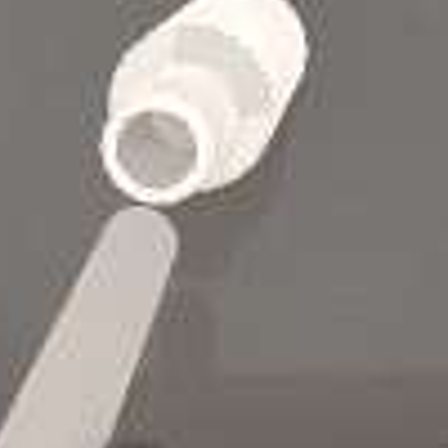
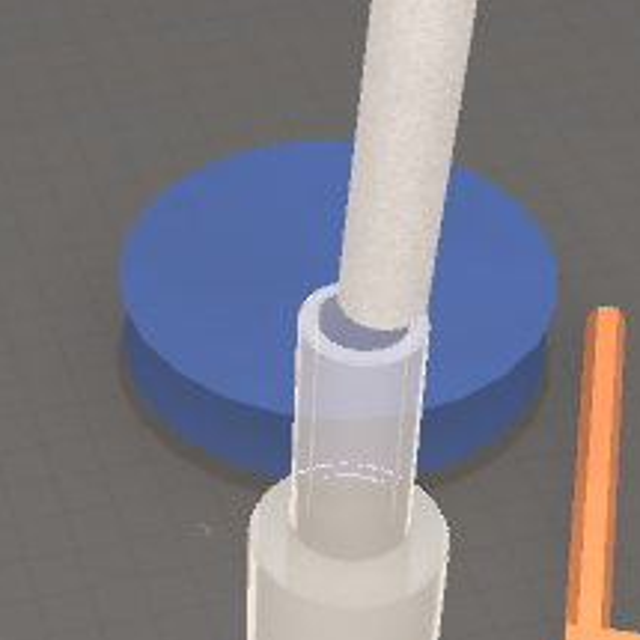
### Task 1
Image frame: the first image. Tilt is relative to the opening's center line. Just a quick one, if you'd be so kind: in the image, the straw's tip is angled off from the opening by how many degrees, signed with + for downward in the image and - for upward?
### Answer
-3°
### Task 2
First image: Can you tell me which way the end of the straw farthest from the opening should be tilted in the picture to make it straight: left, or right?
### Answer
Left
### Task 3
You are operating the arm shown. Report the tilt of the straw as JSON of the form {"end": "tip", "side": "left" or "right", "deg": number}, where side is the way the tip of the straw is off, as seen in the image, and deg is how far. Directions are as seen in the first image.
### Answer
{"end": "tip", "side": "left", "deg": 2}
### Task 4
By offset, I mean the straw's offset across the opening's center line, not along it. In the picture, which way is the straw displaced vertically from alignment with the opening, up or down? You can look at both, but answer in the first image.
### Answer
Down
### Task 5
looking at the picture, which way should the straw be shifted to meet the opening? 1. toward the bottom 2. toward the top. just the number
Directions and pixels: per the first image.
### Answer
2
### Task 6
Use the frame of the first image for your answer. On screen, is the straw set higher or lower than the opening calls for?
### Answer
lower
